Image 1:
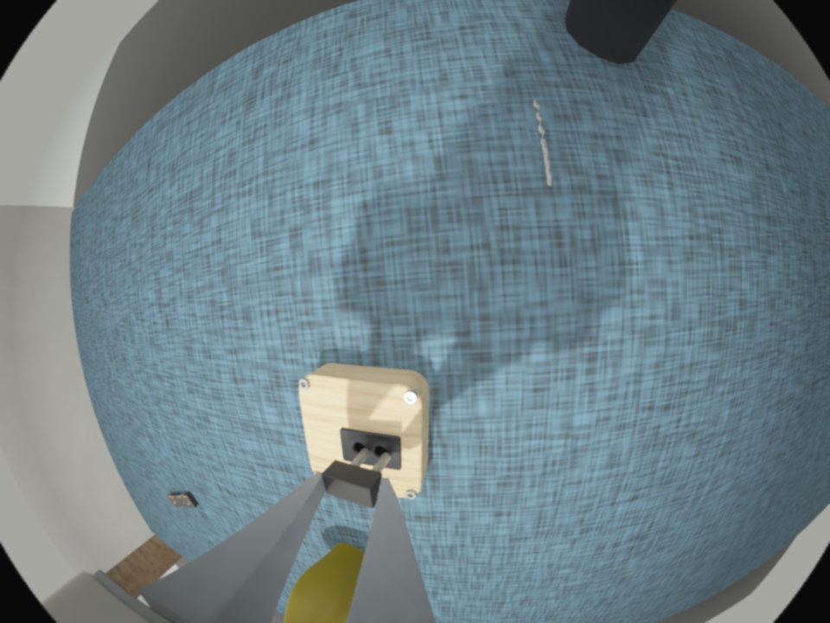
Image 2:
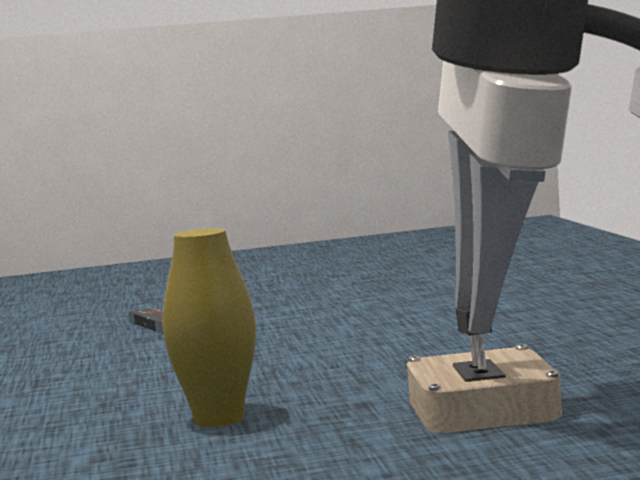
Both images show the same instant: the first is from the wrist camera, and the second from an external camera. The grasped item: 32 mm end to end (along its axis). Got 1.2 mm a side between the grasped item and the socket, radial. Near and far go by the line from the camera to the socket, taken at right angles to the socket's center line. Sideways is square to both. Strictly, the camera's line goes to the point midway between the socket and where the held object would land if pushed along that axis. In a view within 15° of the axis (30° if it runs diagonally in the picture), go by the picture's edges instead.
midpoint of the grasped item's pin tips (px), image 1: [376, 454]
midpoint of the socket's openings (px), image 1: [369, 450]
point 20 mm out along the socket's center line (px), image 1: [356, 471]
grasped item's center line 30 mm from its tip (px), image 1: [348, 489]
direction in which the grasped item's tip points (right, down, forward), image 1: [0.32, -0.16, 0.93]
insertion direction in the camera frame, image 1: [0.20, -0.13, 0.97]
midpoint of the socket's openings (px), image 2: [478, 368]
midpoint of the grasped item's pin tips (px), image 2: [479, 366]
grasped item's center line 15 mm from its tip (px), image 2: [476, 339]
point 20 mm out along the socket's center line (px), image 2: [476, 333]
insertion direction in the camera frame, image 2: [0.08, 0.98, 0.15]
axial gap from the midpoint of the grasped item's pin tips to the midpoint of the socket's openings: 2 mm
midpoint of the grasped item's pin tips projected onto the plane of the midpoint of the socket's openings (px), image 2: [480, 370]
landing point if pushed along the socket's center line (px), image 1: [377, 452]
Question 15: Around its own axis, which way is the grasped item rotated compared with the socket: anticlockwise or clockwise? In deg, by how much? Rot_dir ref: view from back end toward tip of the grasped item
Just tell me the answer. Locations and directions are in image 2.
anticlockwise, 1°
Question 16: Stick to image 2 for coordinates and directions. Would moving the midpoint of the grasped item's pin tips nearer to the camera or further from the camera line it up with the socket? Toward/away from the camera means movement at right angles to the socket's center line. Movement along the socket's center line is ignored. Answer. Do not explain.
further
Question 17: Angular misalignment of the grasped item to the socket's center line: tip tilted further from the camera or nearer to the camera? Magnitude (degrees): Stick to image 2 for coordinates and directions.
nearer, 7°
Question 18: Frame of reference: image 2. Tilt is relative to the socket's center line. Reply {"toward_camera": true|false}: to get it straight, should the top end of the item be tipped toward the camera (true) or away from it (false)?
{"toward_camera": true}
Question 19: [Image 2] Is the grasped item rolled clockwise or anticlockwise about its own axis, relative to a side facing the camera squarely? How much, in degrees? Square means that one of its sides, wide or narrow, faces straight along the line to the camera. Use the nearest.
anticlockwise, 13°
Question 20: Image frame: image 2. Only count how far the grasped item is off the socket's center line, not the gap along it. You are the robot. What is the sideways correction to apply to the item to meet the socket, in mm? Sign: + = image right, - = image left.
-1 mm
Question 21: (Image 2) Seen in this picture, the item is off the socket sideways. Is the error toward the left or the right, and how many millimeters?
Toward the right, 1 mm
